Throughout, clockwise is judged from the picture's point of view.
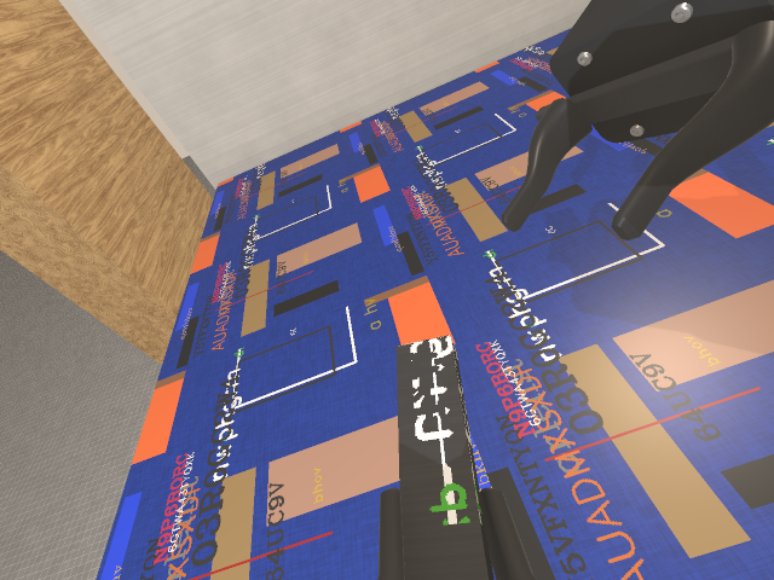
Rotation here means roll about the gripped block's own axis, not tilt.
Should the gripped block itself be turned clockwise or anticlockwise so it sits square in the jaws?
Clockwise
